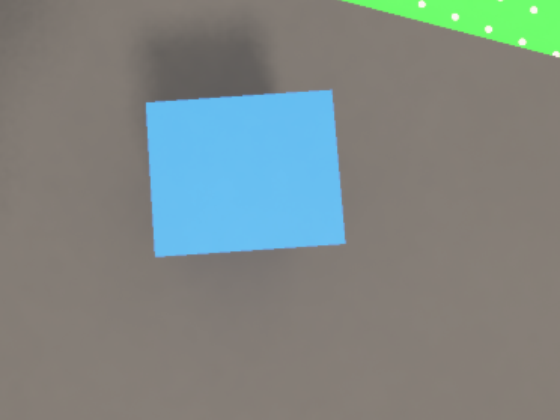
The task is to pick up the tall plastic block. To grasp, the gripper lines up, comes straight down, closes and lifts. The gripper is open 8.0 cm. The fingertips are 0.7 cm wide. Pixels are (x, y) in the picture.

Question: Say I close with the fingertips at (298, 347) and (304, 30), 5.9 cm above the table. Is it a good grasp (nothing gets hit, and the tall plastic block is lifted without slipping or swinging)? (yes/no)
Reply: yes
